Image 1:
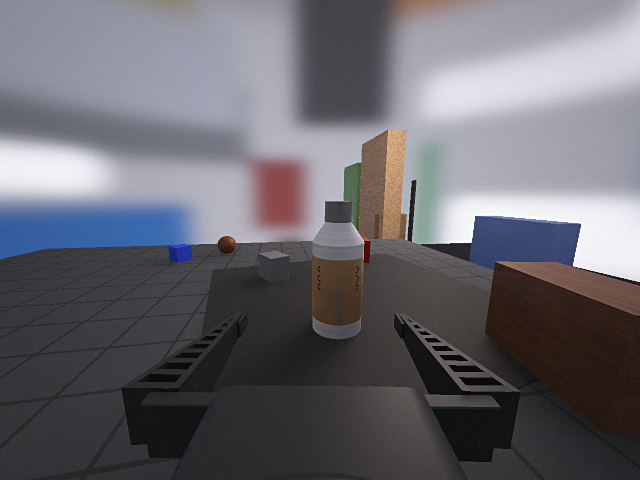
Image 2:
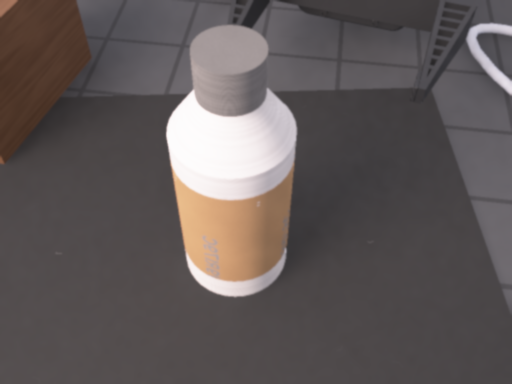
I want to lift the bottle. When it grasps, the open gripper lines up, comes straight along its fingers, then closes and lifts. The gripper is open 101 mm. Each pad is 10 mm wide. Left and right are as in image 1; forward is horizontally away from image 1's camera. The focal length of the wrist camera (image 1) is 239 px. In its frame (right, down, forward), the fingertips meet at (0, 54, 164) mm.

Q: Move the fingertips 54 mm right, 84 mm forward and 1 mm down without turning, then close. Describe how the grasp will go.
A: A finger hits the bottle on the way in.

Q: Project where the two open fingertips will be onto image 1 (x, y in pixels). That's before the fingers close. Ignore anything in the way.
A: (323, 278) and (420, 279)

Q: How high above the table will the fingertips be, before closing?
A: 56 mm

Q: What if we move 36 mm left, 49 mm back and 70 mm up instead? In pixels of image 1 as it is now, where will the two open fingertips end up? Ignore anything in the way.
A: (123, 226) and (355, 228)

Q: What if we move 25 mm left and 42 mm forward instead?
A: (233, 293) and (350, 294)
